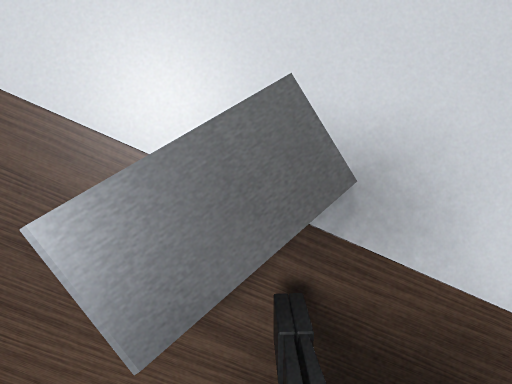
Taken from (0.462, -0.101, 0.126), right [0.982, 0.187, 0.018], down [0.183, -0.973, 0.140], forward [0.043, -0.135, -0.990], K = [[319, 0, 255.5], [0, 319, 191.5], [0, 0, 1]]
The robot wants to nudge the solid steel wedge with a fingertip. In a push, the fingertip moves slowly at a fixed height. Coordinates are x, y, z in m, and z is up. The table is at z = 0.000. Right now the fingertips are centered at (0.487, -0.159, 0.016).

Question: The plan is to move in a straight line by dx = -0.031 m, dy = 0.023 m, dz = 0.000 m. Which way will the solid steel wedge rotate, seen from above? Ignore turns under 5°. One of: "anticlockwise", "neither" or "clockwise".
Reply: neither
